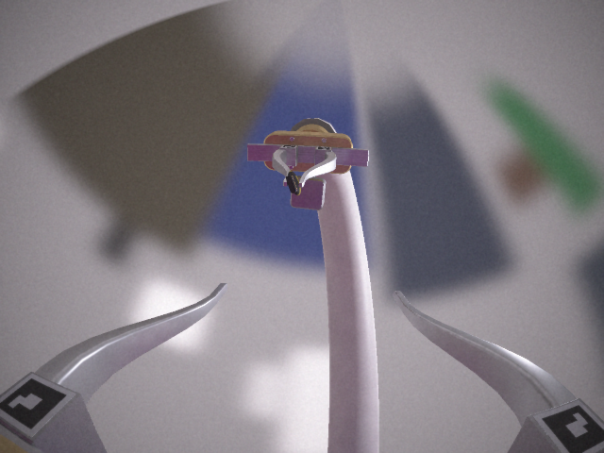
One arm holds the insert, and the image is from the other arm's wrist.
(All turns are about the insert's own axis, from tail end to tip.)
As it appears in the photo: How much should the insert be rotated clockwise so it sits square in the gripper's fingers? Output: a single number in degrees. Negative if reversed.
22

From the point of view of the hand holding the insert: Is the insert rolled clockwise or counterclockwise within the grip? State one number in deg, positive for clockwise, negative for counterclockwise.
22
